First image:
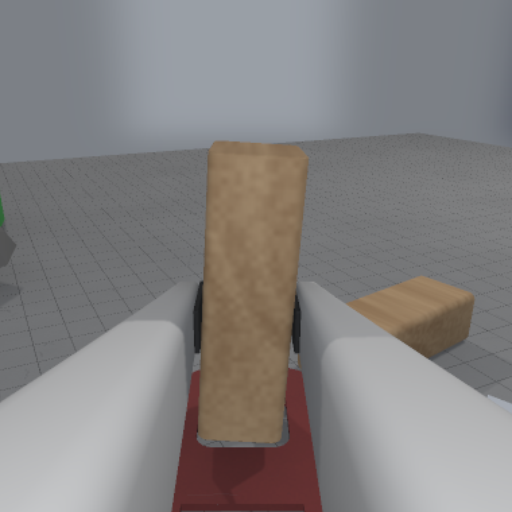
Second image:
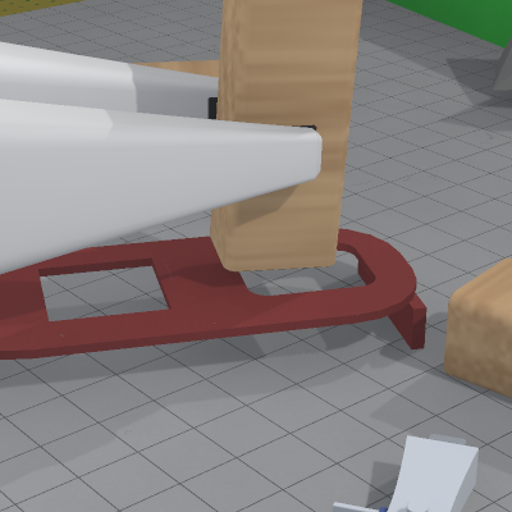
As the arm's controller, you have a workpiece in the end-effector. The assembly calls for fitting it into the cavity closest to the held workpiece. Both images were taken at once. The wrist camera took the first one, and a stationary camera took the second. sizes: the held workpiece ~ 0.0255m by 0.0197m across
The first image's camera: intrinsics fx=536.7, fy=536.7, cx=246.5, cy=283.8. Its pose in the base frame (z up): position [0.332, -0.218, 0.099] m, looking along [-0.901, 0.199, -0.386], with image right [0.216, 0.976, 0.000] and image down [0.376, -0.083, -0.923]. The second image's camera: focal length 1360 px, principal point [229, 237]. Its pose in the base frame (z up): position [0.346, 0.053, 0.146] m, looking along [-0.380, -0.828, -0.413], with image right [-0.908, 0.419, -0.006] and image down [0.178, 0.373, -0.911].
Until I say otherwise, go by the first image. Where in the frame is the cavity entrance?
[243, 411]
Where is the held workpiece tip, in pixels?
[240, 411]
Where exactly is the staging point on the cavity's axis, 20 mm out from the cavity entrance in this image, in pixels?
[243, 345]
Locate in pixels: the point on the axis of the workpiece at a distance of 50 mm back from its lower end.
[253, 217]
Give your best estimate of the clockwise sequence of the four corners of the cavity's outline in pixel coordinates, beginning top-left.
[203, 380], [283, 380], [291, 447], [194, 447]
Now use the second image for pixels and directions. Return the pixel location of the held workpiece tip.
[271, 248]
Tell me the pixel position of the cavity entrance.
[303, 268]
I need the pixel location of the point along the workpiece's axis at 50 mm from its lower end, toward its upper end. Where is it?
[288, 37]
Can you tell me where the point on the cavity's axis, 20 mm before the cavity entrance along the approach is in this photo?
[304, 186]
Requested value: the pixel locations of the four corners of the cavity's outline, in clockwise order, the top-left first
[229, 252], [350, 241], [381, 284], [252, 297]
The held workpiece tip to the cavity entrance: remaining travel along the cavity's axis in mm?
5.2 mm
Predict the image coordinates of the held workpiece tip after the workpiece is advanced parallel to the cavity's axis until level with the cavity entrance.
[271, 269]
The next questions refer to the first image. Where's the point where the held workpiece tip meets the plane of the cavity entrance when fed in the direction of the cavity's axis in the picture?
[240, 428]
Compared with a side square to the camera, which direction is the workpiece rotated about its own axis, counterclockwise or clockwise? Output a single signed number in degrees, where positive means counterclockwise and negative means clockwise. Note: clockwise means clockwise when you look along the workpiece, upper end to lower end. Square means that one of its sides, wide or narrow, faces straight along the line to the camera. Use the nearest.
1.5
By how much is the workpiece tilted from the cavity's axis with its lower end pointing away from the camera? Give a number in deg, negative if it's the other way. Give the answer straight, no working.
-2.9
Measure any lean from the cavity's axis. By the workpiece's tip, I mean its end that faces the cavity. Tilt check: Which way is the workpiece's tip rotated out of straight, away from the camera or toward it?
The tip is rotated 2.9° toward the camera.
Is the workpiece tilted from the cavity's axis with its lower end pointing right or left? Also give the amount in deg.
Left, 3.6 degrees
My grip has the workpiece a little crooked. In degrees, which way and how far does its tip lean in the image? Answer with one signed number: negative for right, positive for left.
3.6°
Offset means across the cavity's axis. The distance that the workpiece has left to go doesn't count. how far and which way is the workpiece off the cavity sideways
0.8 mm left
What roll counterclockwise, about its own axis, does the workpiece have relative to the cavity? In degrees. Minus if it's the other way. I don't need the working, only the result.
0.0
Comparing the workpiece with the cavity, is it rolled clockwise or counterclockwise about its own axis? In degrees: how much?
0.0 degrees
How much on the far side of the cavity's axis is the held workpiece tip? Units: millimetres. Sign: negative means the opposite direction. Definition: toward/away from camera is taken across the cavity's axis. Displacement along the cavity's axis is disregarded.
-7.3
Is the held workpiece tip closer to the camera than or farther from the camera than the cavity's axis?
Closer
